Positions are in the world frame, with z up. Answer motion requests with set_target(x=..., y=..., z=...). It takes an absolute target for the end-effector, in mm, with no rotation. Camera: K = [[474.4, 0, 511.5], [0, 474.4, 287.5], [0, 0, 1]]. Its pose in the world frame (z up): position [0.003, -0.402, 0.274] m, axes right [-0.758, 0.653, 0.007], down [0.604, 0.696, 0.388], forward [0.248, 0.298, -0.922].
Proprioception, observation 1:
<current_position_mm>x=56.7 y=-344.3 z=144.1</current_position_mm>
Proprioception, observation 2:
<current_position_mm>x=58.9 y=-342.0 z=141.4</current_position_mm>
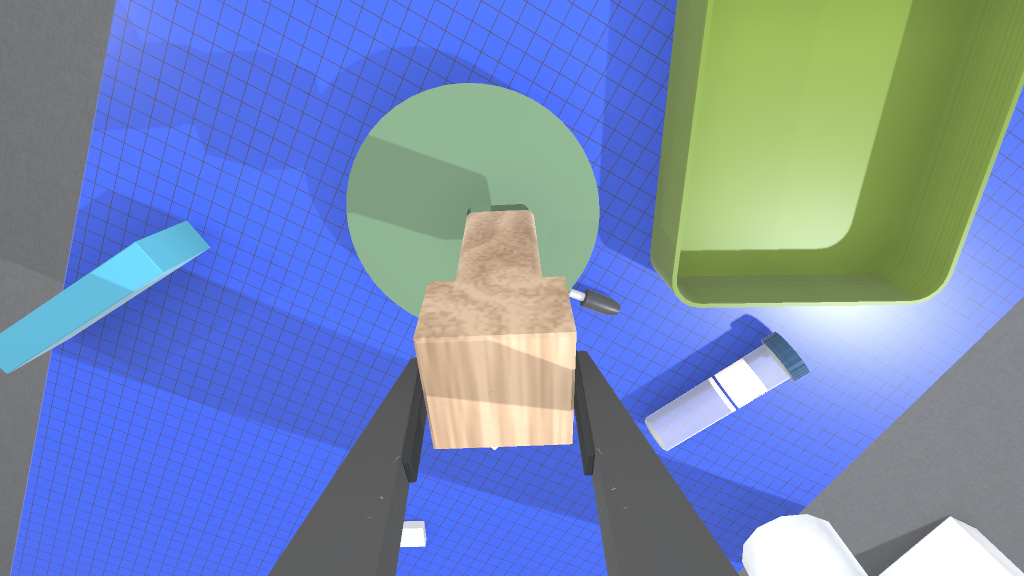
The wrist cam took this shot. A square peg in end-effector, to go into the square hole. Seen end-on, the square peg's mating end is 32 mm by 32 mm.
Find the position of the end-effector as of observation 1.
x=56.7 y=-344.3 z=144.1
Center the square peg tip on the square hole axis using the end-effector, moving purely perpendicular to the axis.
set_target(x=62.9, y=-340.0, z=141.4)
